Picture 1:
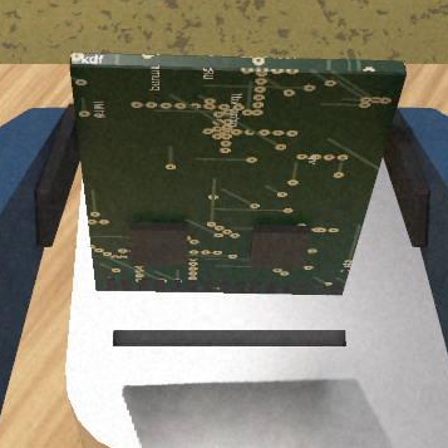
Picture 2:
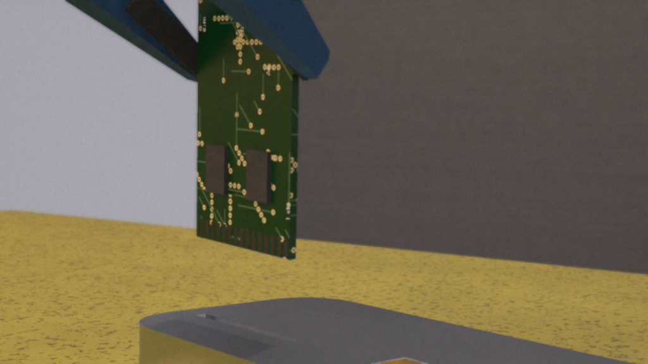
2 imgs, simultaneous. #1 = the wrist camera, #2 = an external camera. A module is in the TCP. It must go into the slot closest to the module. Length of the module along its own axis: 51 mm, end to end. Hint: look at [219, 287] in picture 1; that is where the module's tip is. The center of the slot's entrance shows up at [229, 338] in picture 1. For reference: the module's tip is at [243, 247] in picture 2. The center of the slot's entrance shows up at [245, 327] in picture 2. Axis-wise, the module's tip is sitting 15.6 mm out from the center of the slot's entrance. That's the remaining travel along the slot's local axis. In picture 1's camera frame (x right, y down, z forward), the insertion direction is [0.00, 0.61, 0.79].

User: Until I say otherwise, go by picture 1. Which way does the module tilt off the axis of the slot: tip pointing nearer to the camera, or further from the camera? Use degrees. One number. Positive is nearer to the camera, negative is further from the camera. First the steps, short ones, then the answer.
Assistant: If it were straight, the module would be seen about 25° from end-on
It's seen about 23° from end-on
Its upper end leans 25 - 23 = 2° nearer to the camera, so its tip points further from the camera
Answer: -2
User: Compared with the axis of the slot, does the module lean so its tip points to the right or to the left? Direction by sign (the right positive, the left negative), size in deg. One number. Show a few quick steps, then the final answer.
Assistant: Tip at [219, 287]
50 mm back along its center line: [238, 69]
If it were straight, that would be at [214, 53]
The difference has a component of 23.1 px to the right
At about 10.7 px/mm, that's 23.1 / 10.7 = 2.2 mm
Its upper end leans asin(2.2 / 50) = 3° that way, so its tip points to the left
Answer: -3
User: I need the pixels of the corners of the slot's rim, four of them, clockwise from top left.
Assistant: [113, 329], [345, 329], [346, 346], [112, 346]
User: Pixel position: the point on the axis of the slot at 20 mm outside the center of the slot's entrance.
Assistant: [229, 272]
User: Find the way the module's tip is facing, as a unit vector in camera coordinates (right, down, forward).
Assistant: [-0.04, 0.59, 0.81]
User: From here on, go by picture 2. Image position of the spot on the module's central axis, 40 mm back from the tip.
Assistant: [245, 41]
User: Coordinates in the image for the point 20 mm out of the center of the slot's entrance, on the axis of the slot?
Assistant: [247, 225]
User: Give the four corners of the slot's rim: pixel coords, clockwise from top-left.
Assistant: [196, 315], [205, 313], [301, 340], [291, 342]
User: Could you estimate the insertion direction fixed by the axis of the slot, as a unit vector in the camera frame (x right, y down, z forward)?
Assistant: [-0.02, 1.00, 0.06]
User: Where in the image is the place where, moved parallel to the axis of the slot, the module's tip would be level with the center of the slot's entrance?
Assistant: [242, 325]
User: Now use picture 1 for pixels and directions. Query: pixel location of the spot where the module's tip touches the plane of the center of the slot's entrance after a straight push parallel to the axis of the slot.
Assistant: [220, 337]
